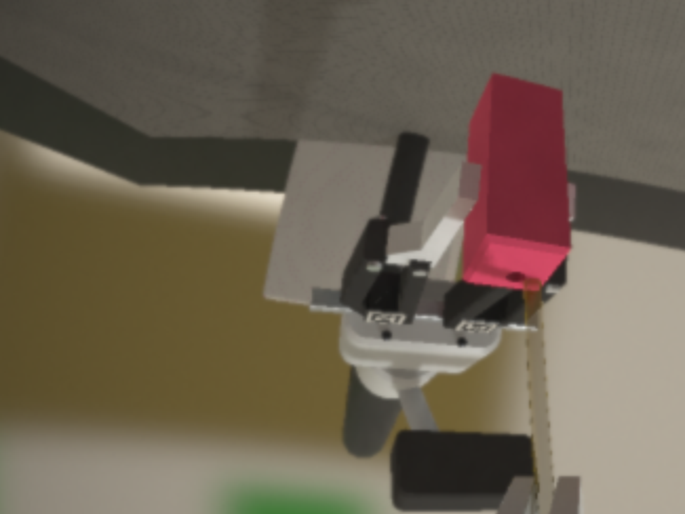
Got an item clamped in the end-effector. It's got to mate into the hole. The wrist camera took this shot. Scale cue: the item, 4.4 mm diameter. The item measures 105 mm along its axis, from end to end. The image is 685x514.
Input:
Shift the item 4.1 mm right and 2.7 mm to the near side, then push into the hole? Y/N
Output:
No. That move goes the wrong way. Shift the item 4.1 mm left and 2.7 mm to the near side. Then guide it straight in.
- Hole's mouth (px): (515, 277)
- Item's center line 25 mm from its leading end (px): (537, 374)
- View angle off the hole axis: 60°
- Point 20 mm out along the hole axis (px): (518, 351)
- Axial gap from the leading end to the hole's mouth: 0.1 mm
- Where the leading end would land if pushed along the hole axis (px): (532, 281)
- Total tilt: 0°
